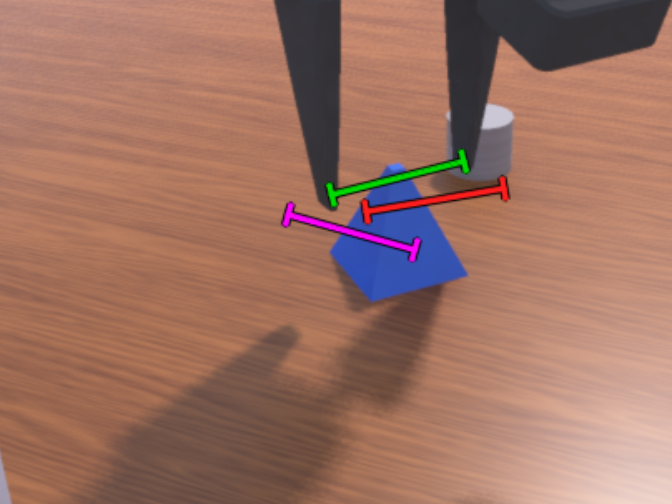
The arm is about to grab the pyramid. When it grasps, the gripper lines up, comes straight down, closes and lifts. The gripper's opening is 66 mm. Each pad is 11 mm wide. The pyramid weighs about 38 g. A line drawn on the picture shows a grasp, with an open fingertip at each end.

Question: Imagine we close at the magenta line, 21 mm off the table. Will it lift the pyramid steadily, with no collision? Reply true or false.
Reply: false
